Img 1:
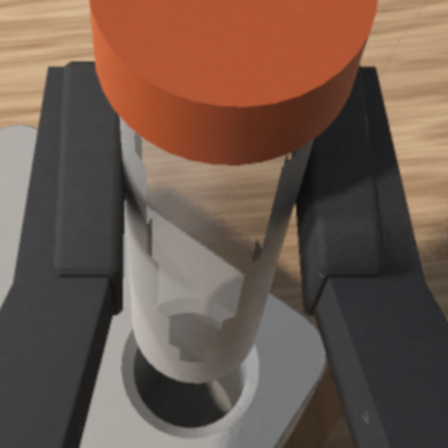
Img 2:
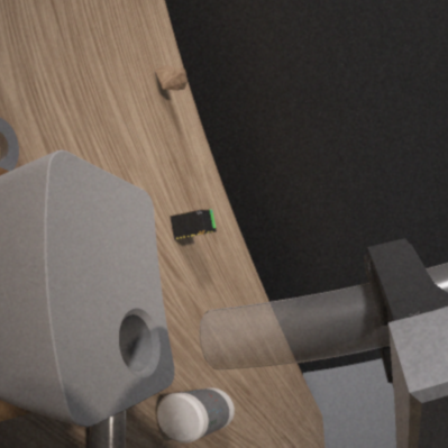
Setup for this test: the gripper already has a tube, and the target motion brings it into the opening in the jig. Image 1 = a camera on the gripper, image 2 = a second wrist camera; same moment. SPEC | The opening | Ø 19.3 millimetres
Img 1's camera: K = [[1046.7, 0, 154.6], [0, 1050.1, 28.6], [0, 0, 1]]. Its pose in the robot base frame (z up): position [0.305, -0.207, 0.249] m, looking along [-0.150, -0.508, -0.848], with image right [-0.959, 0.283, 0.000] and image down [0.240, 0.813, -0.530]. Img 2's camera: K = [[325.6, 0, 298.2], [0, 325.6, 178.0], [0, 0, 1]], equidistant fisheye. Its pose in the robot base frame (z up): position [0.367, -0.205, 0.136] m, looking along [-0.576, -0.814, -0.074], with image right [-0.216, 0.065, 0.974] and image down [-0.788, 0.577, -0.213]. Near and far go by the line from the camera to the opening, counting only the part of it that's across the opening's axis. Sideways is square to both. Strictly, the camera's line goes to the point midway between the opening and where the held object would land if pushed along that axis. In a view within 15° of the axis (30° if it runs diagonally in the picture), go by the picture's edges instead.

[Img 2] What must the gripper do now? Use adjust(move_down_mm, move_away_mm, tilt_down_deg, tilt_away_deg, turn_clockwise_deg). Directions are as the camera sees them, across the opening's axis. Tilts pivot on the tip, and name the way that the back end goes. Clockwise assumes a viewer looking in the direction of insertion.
adjust(0.0, 0.0, 0, 0, 0)
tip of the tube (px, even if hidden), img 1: (195, 320)
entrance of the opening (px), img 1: (190, 365)
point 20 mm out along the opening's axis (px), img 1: (193, 331)
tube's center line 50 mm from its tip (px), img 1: (210, 182)
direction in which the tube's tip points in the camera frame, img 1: [0.00, 0.53, 0.85]
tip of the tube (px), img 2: (211, 340)
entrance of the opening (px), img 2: (141, 342)
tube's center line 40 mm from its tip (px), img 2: (348, 321)
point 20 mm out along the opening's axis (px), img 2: (194, 341)
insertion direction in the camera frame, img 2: [-0.97, 0.21, 0.07]
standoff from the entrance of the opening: 25.9 mm
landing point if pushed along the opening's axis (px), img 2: (141, 342)
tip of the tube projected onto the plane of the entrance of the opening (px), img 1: (190, 365)
